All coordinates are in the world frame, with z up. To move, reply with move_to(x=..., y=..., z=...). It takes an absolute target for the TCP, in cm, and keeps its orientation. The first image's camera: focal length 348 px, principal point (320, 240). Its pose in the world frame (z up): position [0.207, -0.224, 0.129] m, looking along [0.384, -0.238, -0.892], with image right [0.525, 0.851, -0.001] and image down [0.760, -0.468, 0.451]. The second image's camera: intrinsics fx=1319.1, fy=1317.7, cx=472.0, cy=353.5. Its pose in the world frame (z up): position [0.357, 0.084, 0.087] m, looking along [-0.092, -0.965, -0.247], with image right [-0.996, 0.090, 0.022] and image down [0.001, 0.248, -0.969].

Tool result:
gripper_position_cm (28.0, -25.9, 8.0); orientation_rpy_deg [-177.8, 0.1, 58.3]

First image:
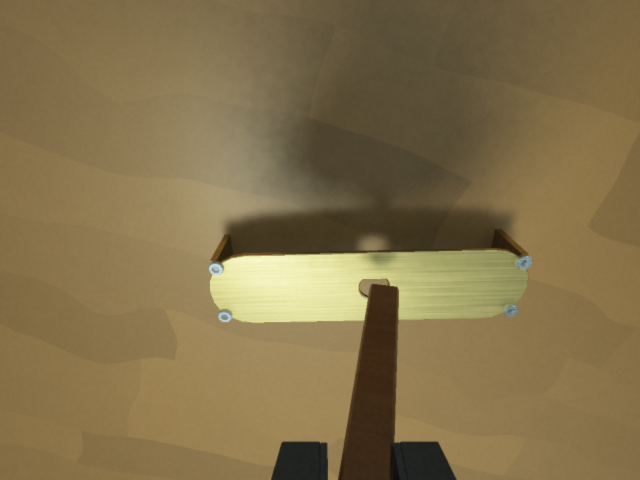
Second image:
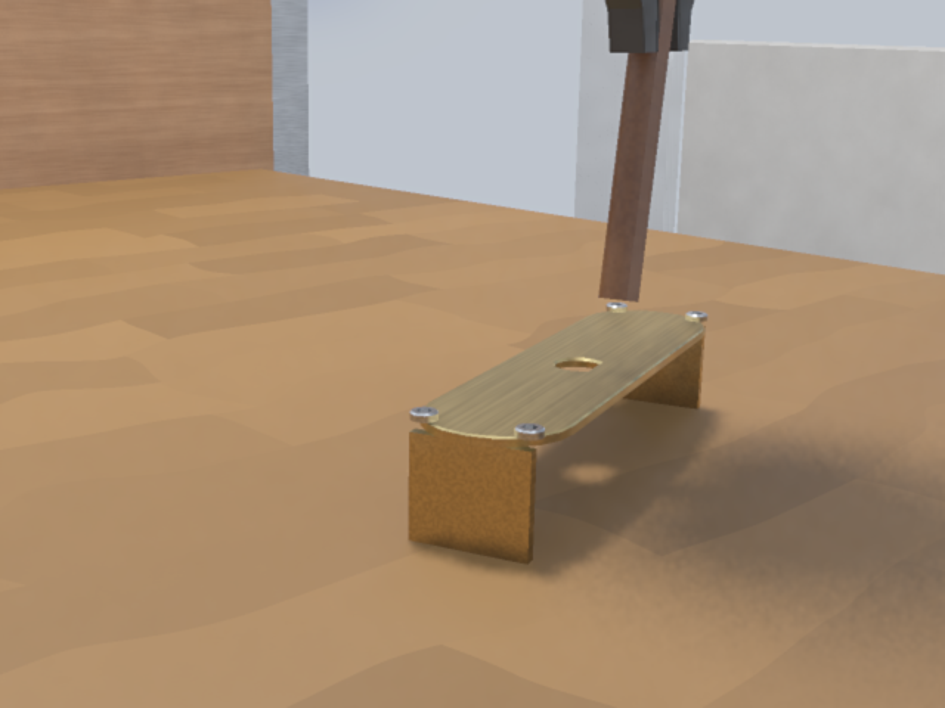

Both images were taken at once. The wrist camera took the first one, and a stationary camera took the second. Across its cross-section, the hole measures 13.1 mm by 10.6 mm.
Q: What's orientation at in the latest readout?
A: [-177.8, 0.1, 58.3]

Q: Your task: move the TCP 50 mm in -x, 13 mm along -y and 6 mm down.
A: move_to(x=23.0, y=-27.2, z=7.4)
